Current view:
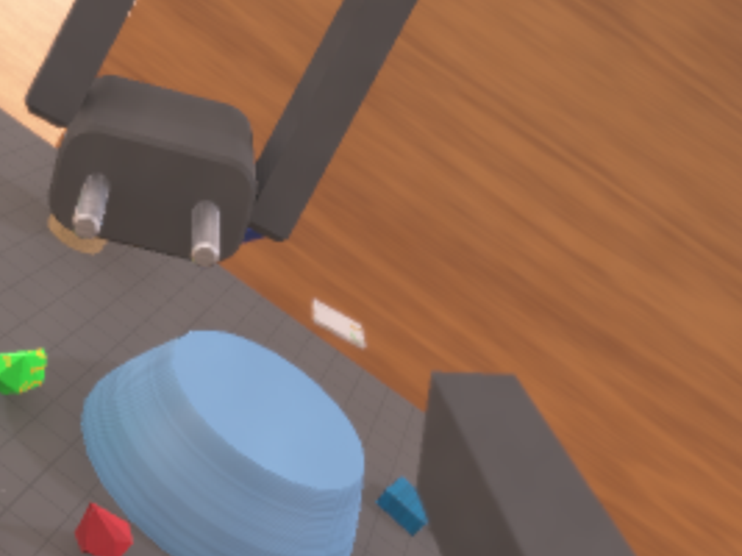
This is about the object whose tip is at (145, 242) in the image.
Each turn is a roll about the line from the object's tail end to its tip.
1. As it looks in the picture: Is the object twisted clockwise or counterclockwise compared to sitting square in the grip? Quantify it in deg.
counterclockwise, 16 degrees

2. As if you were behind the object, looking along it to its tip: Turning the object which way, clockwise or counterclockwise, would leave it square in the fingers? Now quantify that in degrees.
counterclockwise, 16 degrees

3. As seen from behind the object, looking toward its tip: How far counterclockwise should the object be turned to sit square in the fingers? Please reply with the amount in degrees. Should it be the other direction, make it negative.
16

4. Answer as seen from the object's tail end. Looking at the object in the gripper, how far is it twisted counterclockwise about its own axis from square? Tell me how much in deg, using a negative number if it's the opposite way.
-16

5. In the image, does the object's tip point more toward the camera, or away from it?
toward
